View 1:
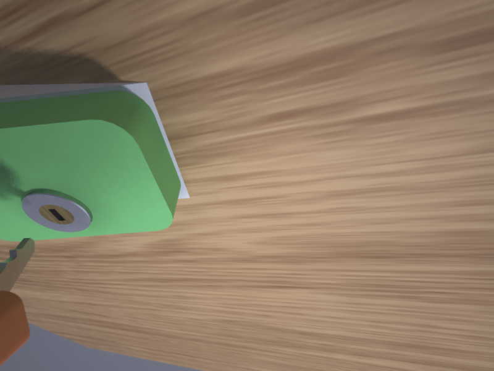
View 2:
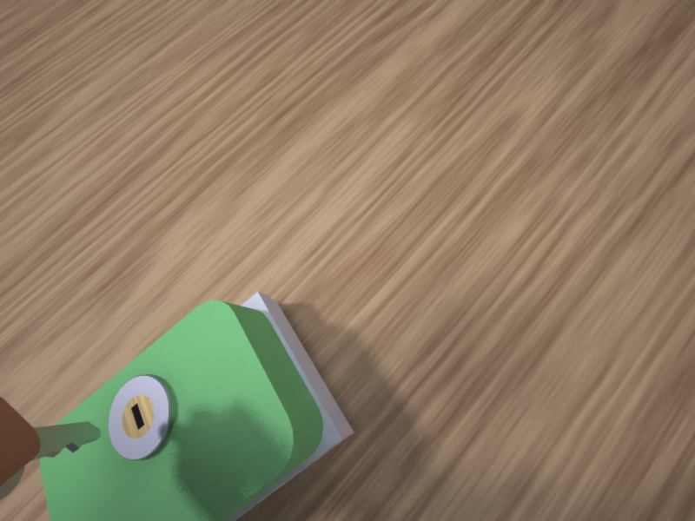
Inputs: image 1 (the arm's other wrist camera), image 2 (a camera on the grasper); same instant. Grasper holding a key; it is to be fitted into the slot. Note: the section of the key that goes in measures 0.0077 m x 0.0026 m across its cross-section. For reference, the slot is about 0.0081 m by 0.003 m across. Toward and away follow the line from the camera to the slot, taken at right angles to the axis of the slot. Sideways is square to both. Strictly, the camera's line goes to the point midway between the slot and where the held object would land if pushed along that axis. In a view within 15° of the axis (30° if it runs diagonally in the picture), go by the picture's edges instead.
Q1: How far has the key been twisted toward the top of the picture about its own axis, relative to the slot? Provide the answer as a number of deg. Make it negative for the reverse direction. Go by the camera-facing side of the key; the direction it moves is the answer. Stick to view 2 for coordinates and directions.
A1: -3.4

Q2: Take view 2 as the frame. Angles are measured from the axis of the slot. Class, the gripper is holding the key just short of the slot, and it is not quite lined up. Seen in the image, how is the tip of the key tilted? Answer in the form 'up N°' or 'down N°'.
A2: down 2.1°

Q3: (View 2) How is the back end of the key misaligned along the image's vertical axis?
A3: Tilted up

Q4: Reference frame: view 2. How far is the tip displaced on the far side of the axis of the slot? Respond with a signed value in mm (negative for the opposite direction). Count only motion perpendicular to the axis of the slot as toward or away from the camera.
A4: -1.9

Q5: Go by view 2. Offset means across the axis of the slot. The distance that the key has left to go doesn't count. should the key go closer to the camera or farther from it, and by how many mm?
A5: farther from the camera, 1.9 mm

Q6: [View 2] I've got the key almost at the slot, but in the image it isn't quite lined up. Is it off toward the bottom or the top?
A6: bottom

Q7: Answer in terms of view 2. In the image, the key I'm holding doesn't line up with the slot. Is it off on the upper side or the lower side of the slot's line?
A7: lower

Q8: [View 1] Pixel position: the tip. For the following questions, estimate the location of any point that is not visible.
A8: (29,239)

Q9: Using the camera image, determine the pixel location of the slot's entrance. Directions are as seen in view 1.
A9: (57,214)

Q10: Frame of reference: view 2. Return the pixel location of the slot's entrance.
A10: (137,416)

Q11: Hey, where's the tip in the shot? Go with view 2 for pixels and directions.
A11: (97,434)

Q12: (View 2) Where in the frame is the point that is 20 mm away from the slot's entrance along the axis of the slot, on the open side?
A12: (77,426)

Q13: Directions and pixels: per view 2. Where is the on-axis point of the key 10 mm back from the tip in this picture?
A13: (60,440)

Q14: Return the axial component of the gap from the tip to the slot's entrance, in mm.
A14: 15.3

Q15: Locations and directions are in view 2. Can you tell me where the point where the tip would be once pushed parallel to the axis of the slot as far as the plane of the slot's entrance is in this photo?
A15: (142,426)

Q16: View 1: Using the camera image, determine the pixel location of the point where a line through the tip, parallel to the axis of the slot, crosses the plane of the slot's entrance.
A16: (50,209)
